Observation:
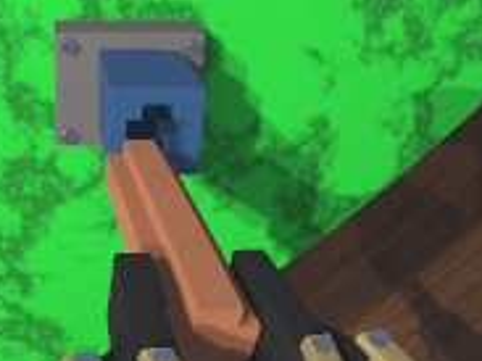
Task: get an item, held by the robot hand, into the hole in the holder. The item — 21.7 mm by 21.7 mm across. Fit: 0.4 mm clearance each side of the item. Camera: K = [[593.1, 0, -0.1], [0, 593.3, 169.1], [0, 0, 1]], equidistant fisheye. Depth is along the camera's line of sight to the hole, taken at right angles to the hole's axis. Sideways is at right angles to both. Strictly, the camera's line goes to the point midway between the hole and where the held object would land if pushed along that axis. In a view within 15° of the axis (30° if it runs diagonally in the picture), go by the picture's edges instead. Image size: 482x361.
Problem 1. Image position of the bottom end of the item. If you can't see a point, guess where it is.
(135, 168)
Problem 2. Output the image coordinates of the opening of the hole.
(156, 133)
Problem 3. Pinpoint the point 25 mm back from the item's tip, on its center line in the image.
(151, 203)
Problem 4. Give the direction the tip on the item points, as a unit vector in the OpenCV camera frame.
[0.00, -0.44, 0.90]
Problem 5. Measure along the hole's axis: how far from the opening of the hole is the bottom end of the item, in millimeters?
7.9 mm
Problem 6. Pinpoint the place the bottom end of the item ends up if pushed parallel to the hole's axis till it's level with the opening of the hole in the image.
(133, 157)
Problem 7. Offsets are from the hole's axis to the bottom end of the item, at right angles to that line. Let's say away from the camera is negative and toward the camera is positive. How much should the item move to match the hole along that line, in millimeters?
+6.2 mm
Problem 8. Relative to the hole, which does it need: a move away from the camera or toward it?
toward
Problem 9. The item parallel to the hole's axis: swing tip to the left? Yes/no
No
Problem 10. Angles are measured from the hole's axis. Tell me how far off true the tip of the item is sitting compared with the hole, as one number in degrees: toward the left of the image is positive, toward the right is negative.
4°
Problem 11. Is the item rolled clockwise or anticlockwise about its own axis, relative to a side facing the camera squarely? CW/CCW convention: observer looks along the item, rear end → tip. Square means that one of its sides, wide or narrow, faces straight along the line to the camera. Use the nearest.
Clockwise
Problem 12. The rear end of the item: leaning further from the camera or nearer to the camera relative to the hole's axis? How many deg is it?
0 deg
